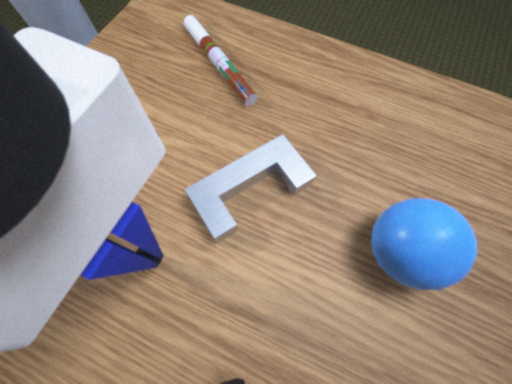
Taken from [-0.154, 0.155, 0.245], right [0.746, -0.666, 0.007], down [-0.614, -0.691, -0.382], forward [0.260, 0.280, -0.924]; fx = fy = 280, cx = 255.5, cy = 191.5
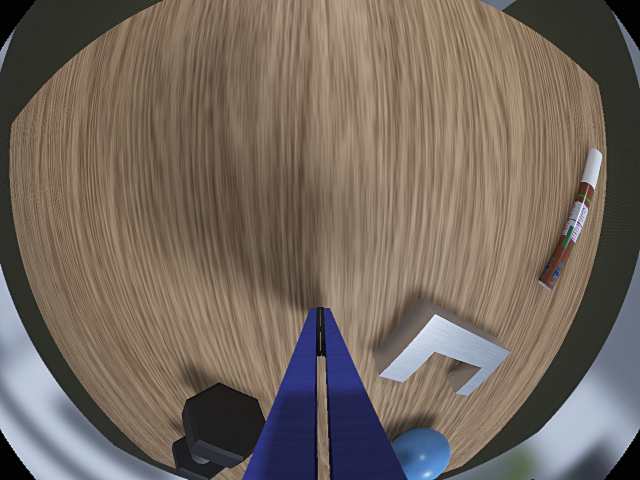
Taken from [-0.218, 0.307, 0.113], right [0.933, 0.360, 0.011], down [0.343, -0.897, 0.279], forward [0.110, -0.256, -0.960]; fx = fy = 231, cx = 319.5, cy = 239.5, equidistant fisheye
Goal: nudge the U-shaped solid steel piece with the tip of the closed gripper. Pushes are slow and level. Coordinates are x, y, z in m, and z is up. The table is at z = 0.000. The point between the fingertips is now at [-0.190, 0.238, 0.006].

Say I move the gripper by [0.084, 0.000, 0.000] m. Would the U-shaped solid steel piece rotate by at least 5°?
No.
